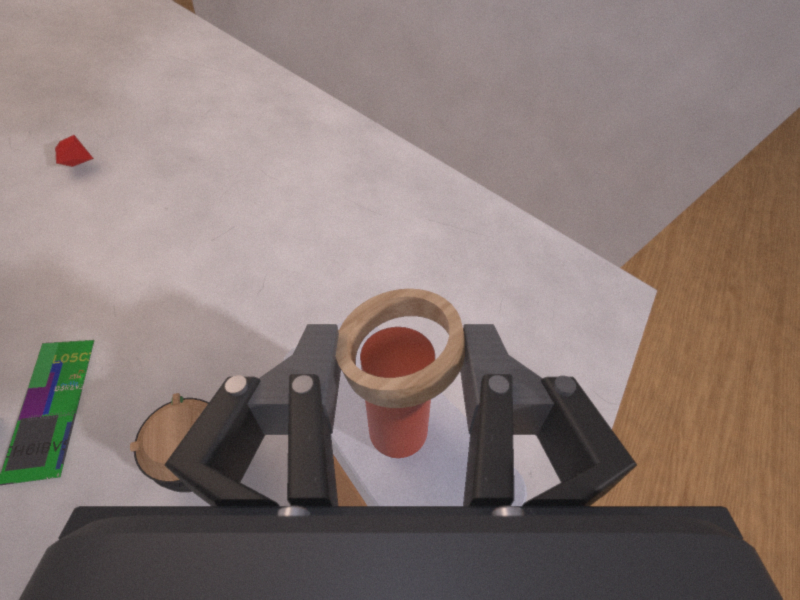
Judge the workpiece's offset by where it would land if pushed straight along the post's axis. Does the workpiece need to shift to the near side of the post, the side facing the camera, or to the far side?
far
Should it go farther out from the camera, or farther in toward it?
Farther out from the camera, 5.1 mm.
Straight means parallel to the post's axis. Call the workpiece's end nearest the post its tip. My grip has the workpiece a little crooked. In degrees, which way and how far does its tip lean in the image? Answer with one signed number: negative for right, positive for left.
-12°
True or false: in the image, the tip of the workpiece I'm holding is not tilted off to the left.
True
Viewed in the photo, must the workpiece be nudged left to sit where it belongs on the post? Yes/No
Yes
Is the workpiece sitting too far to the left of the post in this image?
No
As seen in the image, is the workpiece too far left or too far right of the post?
Too far right
